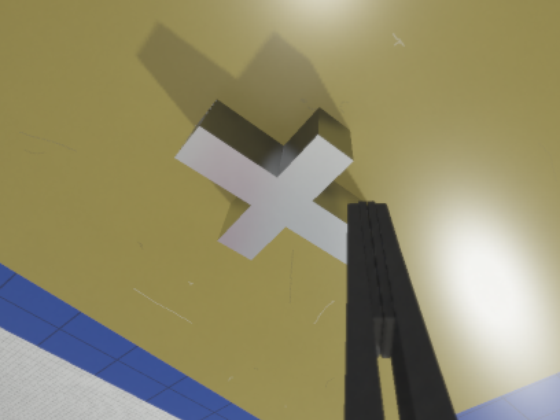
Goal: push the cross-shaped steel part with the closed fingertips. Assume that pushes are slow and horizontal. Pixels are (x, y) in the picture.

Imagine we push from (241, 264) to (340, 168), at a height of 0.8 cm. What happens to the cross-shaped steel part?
It slides, and turns counterclockwise by about 40° (seen from above).
